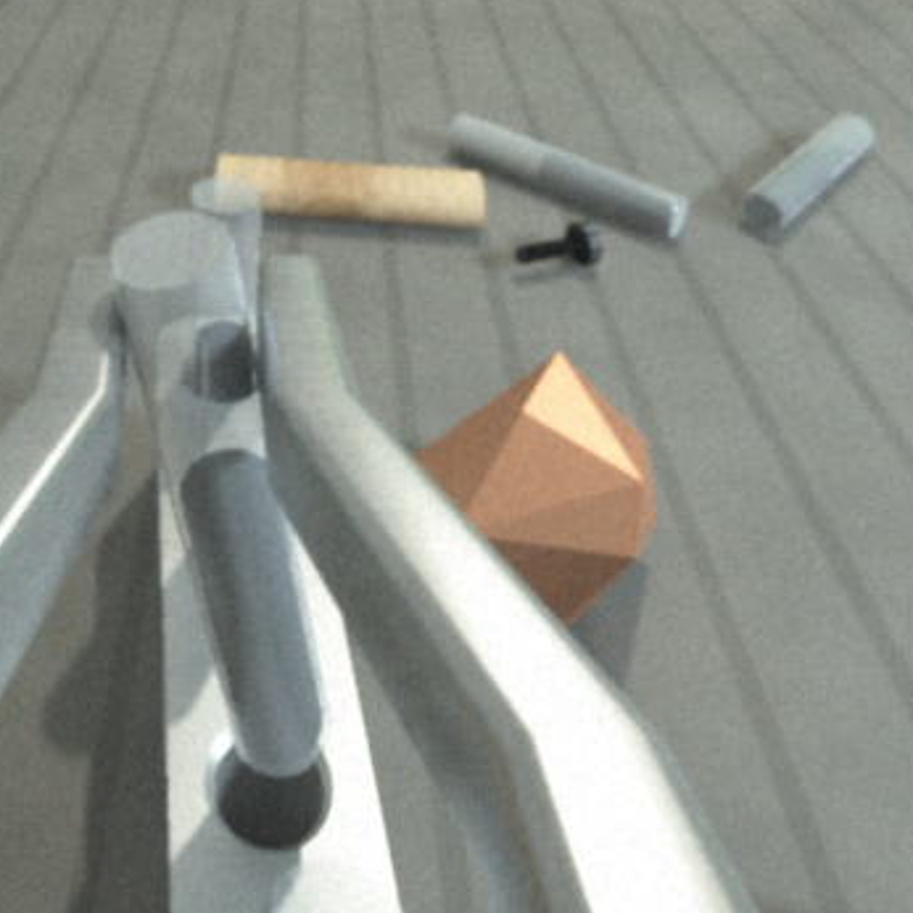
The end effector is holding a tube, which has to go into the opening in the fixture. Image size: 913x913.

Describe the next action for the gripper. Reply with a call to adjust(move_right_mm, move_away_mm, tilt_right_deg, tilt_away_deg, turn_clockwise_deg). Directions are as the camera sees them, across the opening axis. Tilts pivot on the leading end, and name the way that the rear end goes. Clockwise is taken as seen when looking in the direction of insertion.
adjust(-1.7, -0.3, 11, 2, 0)

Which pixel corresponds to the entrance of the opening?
(268, 781)

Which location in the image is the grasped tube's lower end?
(282, 727)

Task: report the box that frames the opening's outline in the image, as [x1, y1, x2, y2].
[213, 725, 324, 843]

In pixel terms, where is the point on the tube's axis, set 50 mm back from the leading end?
(222, 472)

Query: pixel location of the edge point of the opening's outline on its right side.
(324, 788)

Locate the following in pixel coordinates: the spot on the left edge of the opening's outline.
(213, 774)

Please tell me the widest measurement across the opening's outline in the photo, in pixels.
121 px

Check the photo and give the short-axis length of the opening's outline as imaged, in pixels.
109 px

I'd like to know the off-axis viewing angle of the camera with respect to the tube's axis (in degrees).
33°

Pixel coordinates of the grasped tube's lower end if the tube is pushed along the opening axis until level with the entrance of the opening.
(280, 780)

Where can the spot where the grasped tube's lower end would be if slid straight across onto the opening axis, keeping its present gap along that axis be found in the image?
(270, 728)
